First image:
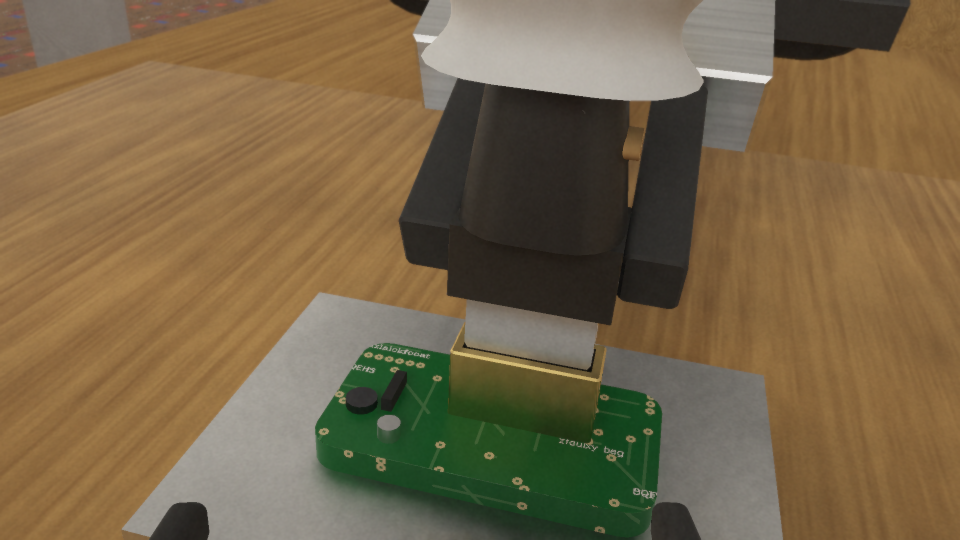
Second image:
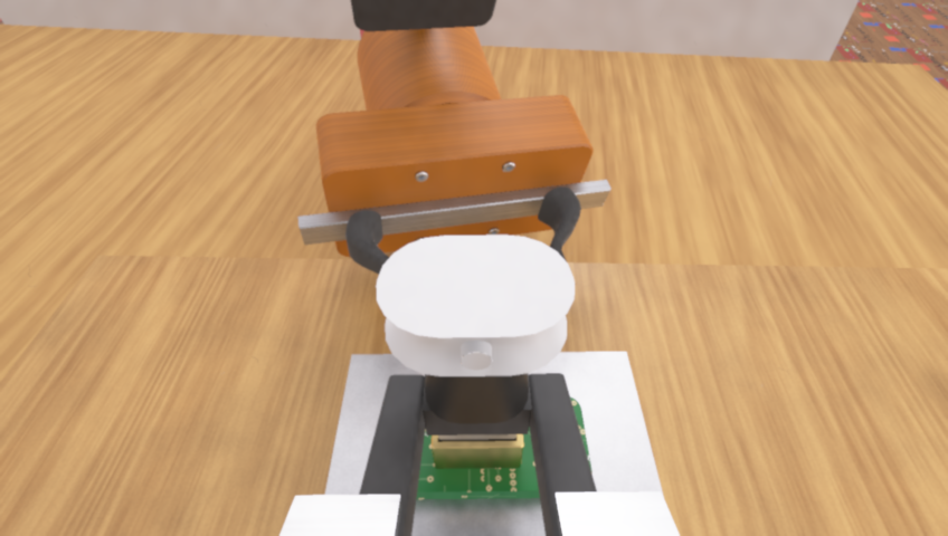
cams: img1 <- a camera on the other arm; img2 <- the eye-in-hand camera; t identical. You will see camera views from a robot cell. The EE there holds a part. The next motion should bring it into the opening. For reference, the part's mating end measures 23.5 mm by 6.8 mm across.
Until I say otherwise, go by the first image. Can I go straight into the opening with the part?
Yes. It's lined up and straight, so push it straight in.
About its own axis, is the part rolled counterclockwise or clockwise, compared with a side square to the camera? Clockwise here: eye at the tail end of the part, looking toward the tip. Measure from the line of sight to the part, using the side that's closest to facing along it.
clockwise
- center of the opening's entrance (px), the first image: [529, 348]
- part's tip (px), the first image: [529, 348]
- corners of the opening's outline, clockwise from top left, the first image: [472, 325], [596, 349], [591, 372], [462, 347]
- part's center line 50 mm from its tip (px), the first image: [558, 85]
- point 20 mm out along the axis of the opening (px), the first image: [539, 255]
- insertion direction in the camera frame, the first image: [-0.06, 0.87, 0.50]
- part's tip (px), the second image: [477, 429]
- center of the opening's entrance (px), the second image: [477, 430]
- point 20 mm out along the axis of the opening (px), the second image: [476, 396]
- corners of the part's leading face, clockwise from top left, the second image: [441, 420], [512, 419], [514, 438], [440, 439]
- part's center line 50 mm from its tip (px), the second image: [476, 330]
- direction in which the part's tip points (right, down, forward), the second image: [0.01, 0.70, 0.72]
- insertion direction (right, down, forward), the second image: [0.01, 0.70, 0.72]
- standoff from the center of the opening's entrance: 0.2 mm
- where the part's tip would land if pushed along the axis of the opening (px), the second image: [477, 429]
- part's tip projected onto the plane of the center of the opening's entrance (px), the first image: [529, 348]
